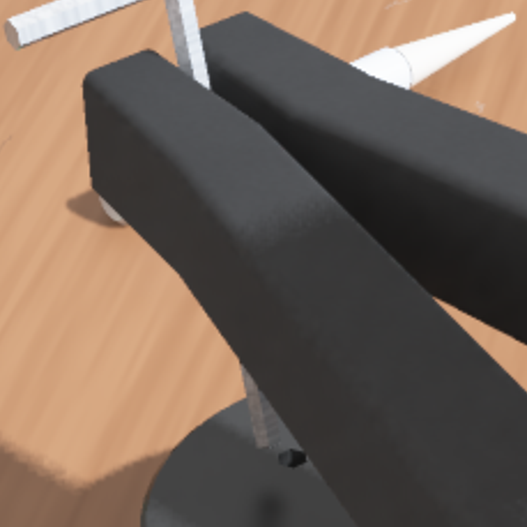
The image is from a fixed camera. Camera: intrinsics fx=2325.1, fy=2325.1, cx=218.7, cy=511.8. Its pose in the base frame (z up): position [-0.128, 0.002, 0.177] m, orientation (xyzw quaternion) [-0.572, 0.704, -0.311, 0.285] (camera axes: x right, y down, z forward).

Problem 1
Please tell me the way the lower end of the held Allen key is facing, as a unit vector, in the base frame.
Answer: [-0.20, -0.11, -0.97]

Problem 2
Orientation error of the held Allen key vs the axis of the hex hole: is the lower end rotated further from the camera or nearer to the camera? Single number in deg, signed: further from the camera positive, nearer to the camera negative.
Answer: -10.3

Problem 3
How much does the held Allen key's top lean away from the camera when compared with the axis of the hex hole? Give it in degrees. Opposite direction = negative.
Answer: +10.3

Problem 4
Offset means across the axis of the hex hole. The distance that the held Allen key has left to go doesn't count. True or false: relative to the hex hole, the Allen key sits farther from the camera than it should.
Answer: False

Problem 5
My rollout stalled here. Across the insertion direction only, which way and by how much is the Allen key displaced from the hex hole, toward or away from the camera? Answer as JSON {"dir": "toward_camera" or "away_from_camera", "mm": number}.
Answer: {"dir": "toward_camera", "mm": 2}

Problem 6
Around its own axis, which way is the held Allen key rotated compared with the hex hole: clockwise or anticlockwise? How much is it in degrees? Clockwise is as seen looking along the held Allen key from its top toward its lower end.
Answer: Unclear from this view: somewhere between 26.0 degrees clockwise and 5.0 degrees anticlockwise. A closer look or another angle would help.

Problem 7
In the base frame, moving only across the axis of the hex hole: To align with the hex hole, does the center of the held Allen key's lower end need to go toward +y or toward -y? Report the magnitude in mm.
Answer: -y, 3 mm

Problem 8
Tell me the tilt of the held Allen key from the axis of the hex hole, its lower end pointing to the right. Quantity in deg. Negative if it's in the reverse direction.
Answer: +8.2

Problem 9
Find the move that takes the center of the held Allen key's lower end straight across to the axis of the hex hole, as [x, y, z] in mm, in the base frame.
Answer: [2.0, -2.9, 0.0]

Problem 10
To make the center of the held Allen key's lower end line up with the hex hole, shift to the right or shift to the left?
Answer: right

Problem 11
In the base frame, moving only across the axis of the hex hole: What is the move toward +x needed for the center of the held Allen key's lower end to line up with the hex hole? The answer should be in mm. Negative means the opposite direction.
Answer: +2

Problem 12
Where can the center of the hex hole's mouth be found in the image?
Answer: (292, 458)

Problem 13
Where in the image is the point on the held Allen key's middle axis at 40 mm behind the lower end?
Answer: (197, 93)

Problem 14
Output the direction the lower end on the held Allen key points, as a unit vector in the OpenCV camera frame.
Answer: [0.19, 0.85, 0.49]

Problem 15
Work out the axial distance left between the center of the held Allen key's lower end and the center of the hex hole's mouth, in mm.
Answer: 4 mm

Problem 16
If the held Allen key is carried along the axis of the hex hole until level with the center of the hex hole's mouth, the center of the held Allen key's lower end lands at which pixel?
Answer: (270, 473)

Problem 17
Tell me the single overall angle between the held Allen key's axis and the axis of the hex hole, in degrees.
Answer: 13.1 degrees
